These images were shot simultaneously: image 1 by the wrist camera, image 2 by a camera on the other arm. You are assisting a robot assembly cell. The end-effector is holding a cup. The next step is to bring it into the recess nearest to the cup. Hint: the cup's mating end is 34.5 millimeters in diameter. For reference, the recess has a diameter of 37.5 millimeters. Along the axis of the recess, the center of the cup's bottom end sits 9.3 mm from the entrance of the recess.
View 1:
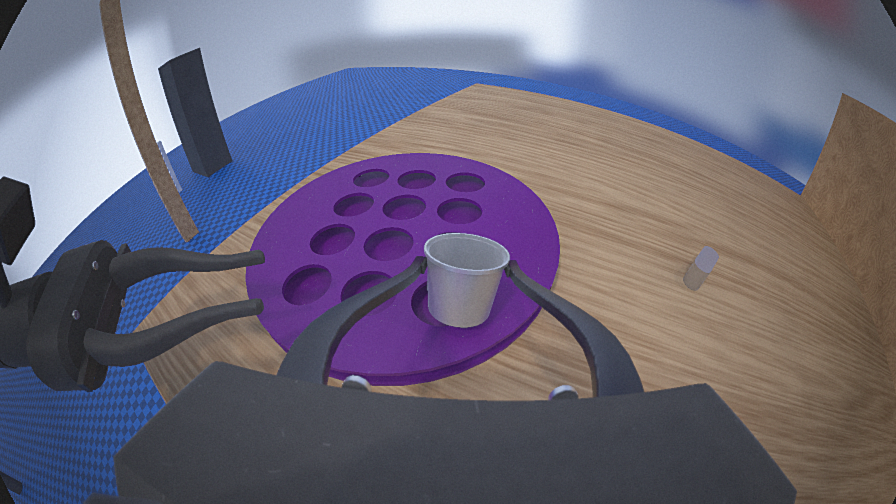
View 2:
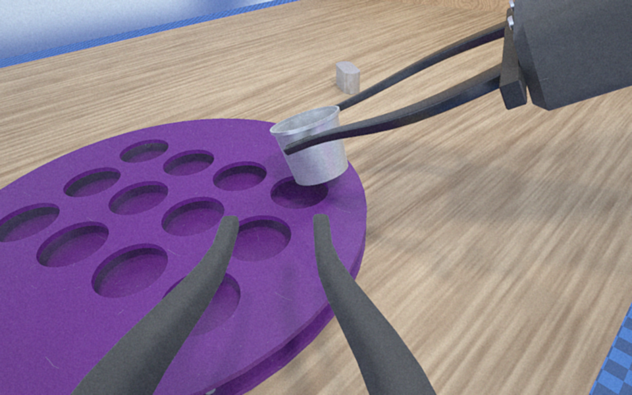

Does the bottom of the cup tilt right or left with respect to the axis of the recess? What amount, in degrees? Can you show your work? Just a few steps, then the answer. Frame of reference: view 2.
Bottom at (321, 172)
30 mm back along its center line: (307, 127)
If it were straight, that would be at (319, 129)
The difference has a component of 11.9 px left
At about 1.69 px/mm, that's 11.9 / 1.69 = 7.0 mm
Its upper end leans asin(7.0 / 30) = 13° that way, so its bottom points right
So: 13° right

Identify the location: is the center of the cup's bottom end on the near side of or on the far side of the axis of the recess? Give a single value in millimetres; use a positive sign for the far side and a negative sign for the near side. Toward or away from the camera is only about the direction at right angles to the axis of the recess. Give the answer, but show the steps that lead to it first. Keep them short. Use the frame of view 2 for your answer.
View 2: bottom at (321, 172), recess at (299, 190)
View 1: bottom at (459, 307), recess at (441, 300)
Let g be the gap along the axis, d the offset away from view 2's camera, and s the offset to the right in view 2
s ≈ 15.2 mm
In view 2 it looks 10.0 mm out along the axis: 0.82 g + 0.58 d - 0.02 s = 10.0
In view 1 it looks 9.5 mm across the axis (right is positive): 0.94 d + 0.33 s = 9.5
Solving: g = 9.2 mm, d = 4.8 mm
So: 4.8

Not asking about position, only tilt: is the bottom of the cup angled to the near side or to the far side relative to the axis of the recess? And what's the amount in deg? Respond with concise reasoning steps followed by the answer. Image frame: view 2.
If it were straight, the cup would be seen about 57° from end-on
It's seen about 70° from end-on
Its upper end leans 70 - 57 = 13° to the far side, so its bottom points to the near side
So: 13° to the near side

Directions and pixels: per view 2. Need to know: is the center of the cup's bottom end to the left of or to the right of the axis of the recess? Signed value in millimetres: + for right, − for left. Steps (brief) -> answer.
Bottom at (321, 172), recess at (299, 190)
Gap along the axis ≈ 9.3 mm
Pushed straight in, it lands at (322, 184)
Its miss has a component of 23.6 px right
Scale that way ≈ 1.55 px/mm
Offset = 23.6 / 1.55 = 15.2 mm
So: 15.2
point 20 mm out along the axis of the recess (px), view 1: (440, 278)
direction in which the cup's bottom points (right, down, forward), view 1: [-0.11, 0.88, 0.46]
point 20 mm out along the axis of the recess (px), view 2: (296, 163)
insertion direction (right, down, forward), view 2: [0.06, 0.79, 0.61]
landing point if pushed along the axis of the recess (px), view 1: (458, 317)
